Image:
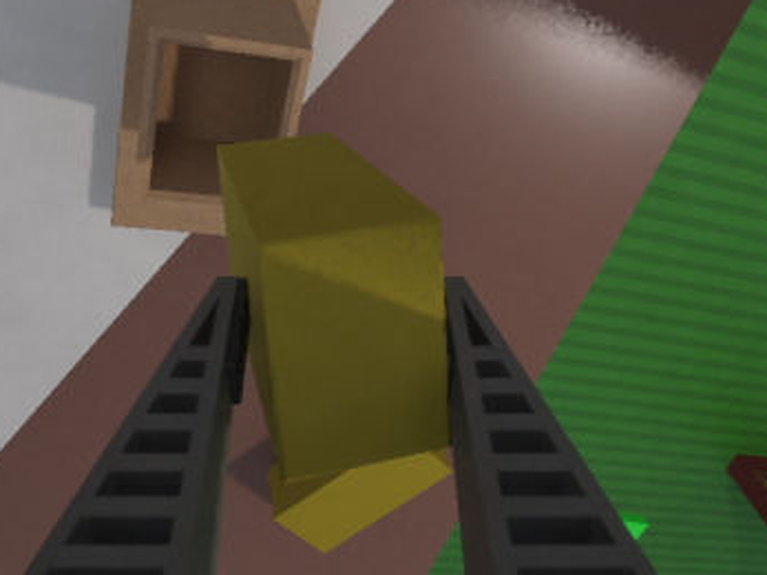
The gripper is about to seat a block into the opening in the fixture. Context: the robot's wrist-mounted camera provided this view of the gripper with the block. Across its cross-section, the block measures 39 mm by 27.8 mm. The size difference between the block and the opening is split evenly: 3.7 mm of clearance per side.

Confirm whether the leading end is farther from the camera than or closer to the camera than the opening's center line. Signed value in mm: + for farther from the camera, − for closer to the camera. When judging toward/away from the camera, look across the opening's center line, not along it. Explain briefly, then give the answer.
Leading end at [280, 215], opening at [219, 129]
Gap along the axis ≈ 38.3 mm
Pushed straight in, it lands at [268, 143]
Its miss has a component of 18.5 px farther from the camera
Scale that way ≈ 3.07 px/mm
Offset = 18.5 / 3.07 = 6.0 mm
Final answer: 6.0

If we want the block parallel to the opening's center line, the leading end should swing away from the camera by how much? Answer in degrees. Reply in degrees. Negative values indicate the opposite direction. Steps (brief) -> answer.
Leading end at [280, 215]
50 mm back along its center line: [323, 288]
If it were straight, that would be at [305, 358]
The difference has a component of 58.1 px closer to the camera
At about 4.05 px/mm, that's 58.1 / 4.05 = 14.3 mm
Its tail end leans asin(14.3 / 50) = 17° that way, so its leading end points farther from the camera
Final answer: -17

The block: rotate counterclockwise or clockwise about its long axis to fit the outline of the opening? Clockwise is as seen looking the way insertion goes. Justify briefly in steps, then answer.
Across its leading end, its midline runs from [227, 222] to [332, 207]
Matched to the opening, that would run from [227, 210] to [332, 219]
So it's rolled about 13° counterclockwise
Final answer: Clockwise

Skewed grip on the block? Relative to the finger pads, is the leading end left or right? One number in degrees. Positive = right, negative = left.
-14

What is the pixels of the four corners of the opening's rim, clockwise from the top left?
[165, 45], [294, 63], [266, 204], [148, 193]

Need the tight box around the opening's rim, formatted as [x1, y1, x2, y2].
[148, 45, 294, 204]

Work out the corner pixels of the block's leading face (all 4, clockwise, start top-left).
[218, 147], [327, 134], [338, 278], [235, 294]

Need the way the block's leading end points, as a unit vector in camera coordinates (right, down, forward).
[-0.23, -0.19, 0.95]
